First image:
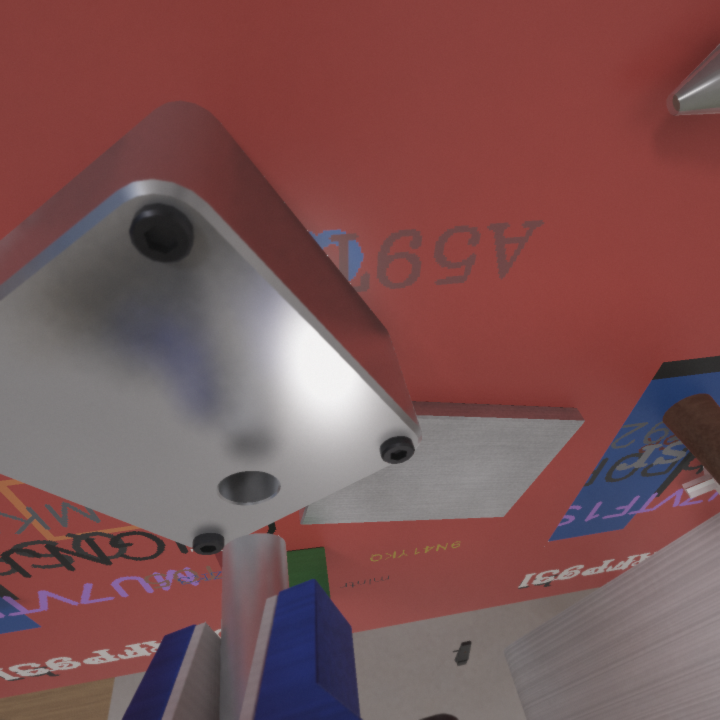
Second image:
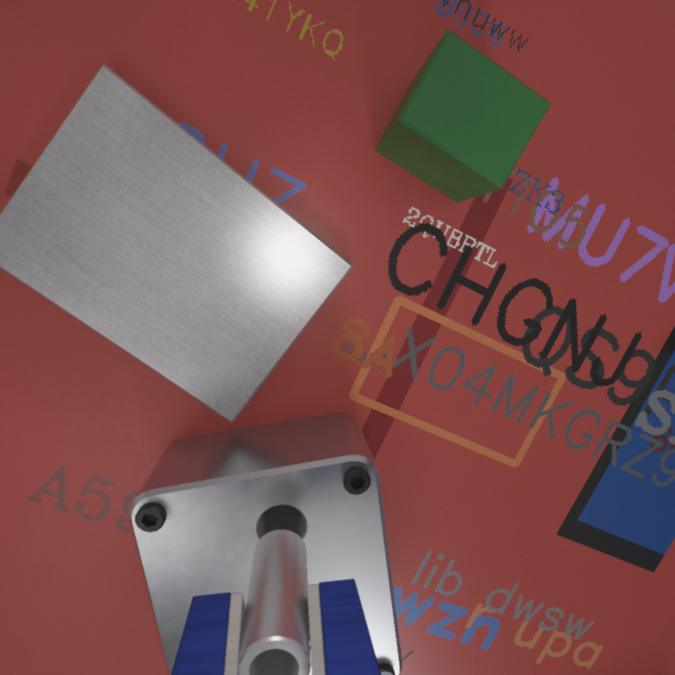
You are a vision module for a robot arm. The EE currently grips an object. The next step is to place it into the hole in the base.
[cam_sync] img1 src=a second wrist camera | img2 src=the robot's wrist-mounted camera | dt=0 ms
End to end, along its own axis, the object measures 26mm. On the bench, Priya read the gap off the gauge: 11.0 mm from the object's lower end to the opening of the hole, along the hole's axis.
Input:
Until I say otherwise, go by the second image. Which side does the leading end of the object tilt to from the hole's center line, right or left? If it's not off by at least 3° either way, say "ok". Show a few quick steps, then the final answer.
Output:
Leading end at (280, 553)
20 mm back along its center line: (276, 635)
If it were straight, that would be at (278, 637)
The difference has a component of 2.0 px left
At about 6.38 px/mm, that's 2.0 / 6.38 = 0.3 mm
Its rear end leans asin(0.3 / 20) = 1° that way, so its leading end points right
Answer: ok
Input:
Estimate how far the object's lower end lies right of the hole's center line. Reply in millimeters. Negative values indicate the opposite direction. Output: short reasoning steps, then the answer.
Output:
Leading end at (280, 553), hole at (281, 527)
Gap along the axis ≈ 11.0 mm
Pushed straight in, it lands at (281, 521)
Its miss has a component of 0.7 px left
Scale that way ≈ 4.43 px/mm
Offset = 0.7 / 4.43 = 0.2 mm
Answer: -0.2
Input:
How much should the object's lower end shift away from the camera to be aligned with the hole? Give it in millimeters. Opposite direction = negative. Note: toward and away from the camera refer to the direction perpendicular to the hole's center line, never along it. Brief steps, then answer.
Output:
The second image: leading end at (280, 553), hole at (281, 527)
The first image: leading end at (254, 548), hole at (249, 488)
Let g be the gap along the axis, d the offset away from the second image's camera, and s the offset to the right in the second image
s ≈ -0.2 mm
In the second image it looks 4.8 mm out along the axis: 0.56 g + 0.83 d = 4.8
In the first image it looks 10.0 mm out along the axis: 0.85 g - 0.46 d + 0.27 s = 10.0
Solving: g = 11.0 mm, d = -1.6 mm
Answer: +1.6
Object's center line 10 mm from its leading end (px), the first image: (256, 610)
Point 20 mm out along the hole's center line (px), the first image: (249, 601)
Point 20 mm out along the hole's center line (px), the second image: (280, 593)
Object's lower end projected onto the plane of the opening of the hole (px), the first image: (254, 492)
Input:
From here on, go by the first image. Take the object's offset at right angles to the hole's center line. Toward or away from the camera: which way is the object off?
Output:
Away from the camera
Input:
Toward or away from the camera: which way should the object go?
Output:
Toward the camera
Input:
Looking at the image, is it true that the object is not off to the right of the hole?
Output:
No
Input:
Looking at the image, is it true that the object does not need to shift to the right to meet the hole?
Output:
Yes
